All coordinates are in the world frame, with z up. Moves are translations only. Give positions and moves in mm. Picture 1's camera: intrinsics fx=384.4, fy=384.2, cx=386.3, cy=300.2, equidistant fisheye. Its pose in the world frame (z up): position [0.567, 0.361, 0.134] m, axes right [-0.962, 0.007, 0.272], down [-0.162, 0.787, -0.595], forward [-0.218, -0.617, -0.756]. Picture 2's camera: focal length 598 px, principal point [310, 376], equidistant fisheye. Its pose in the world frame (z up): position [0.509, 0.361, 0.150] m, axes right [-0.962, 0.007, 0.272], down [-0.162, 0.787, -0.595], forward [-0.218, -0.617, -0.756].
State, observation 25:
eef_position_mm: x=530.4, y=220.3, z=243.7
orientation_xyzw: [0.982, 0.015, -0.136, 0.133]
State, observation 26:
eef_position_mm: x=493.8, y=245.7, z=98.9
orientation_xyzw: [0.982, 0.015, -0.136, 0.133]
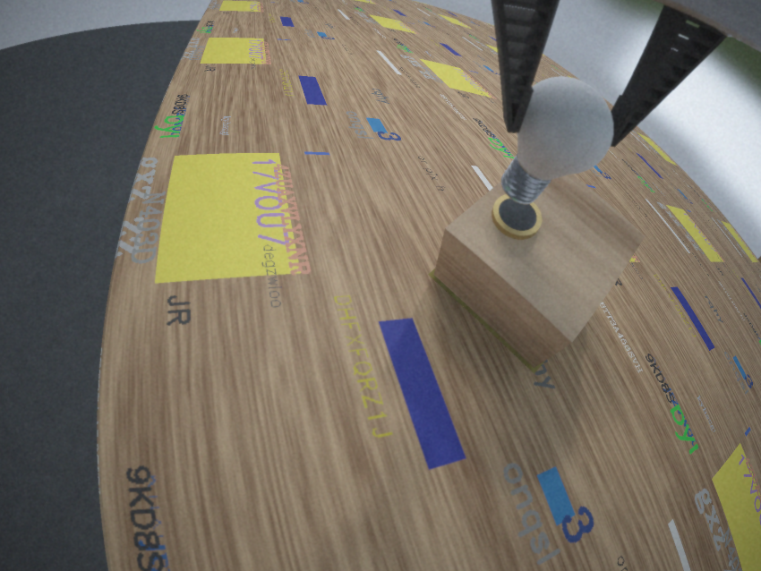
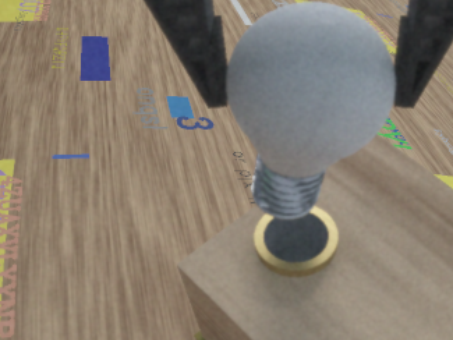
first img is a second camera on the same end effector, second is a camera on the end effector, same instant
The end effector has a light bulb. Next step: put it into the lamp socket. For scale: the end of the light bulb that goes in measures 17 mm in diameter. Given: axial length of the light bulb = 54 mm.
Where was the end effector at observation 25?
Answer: x=530.4, y=220.3, z=243.7
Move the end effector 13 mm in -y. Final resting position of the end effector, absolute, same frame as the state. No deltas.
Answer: x=493.8, y=232.7, z=98.9
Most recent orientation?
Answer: [0.982, 0.015, -0.136, 0.133]
